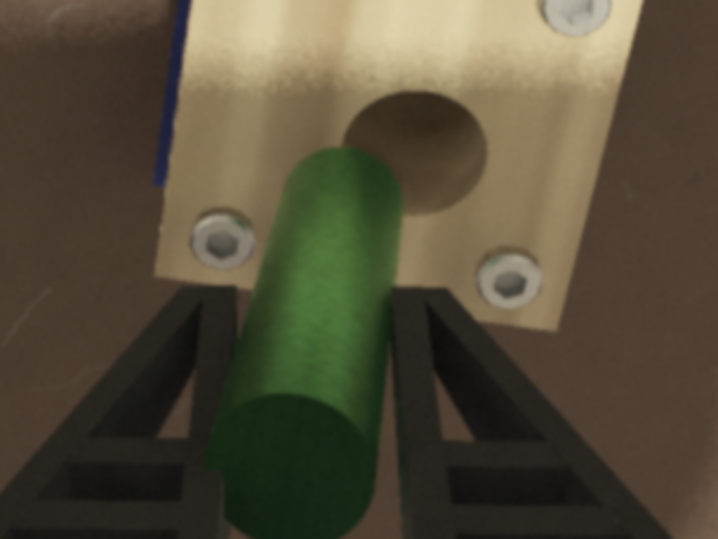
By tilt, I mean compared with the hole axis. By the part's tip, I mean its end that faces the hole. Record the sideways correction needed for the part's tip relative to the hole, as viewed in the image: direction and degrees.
Left, 4.3°
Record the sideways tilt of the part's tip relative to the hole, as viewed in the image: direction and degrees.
Right, 4.3°
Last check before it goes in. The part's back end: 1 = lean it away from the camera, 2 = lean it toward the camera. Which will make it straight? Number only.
1
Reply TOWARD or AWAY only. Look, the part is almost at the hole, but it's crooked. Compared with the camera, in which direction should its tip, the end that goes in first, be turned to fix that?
TOWARD
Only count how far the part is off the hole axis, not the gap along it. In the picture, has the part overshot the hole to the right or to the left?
It has overshot to the left.
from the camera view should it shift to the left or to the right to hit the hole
to the right
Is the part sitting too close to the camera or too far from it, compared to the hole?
Too far
